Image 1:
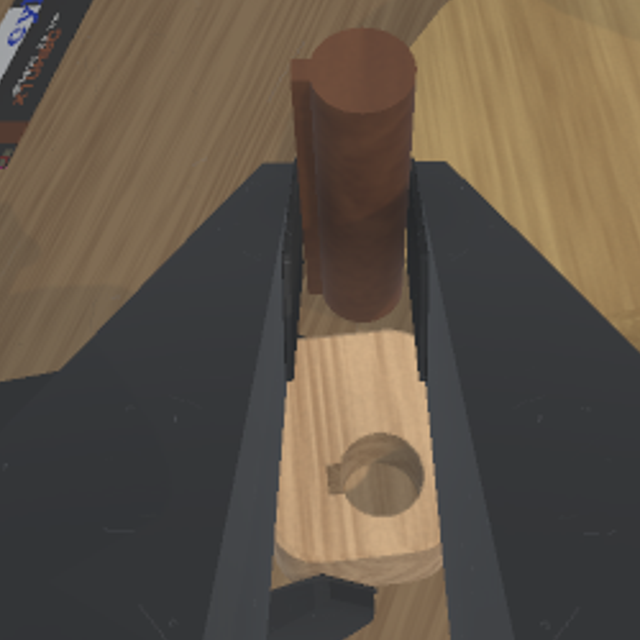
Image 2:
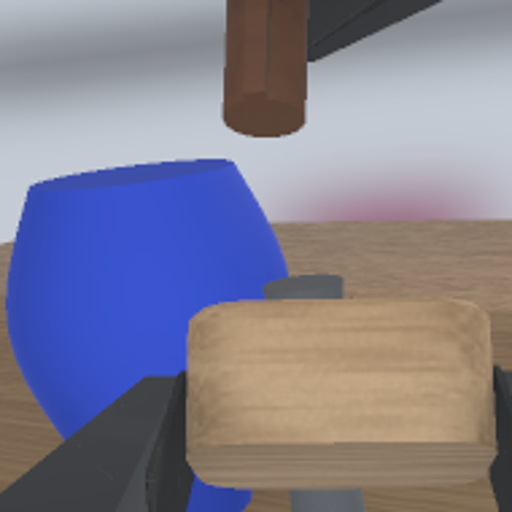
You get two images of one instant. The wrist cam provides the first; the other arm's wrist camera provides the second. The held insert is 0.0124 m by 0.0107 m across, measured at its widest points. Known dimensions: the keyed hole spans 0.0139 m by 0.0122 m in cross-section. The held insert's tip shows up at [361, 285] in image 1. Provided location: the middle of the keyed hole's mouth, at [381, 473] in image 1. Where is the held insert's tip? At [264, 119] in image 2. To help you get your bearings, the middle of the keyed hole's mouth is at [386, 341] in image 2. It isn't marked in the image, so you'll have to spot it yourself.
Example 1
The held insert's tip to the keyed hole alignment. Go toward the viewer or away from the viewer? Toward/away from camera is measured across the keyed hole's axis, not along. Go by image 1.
Toward
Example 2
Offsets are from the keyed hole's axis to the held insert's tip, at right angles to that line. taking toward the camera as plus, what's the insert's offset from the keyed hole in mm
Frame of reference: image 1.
-14.4 mm
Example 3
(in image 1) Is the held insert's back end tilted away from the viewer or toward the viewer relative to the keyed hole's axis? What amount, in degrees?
Toward, 1°
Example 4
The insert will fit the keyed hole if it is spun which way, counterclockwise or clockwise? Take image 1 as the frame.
counterclockwise
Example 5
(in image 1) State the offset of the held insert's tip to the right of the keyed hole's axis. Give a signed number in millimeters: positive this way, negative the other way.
-3.4
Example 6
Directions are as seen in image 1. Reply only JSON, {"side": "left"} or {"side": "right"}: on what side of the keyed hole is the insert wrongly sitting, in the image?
{"side": "left"}
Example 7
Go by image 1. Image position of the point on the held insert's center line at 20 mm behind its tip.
[362, 207]
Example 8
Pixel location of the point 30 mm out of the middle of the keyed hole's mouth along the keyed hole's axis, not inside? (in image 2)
[379, 117]
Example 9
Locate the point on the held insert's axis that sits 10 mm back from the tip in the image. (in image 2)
[266, 49]
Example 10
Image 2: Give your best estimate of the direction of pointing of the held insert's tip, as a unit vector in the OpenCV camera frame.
[-0.02, 0.96, -0.28]
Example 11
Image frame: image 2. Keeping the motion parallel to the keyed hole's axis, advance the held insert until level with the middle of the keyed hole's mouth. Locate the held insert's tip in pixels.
[263, 340]
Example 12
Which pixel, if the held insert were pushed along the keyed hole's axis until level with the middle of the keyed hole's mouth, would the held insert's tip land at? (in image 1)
[361, 378]
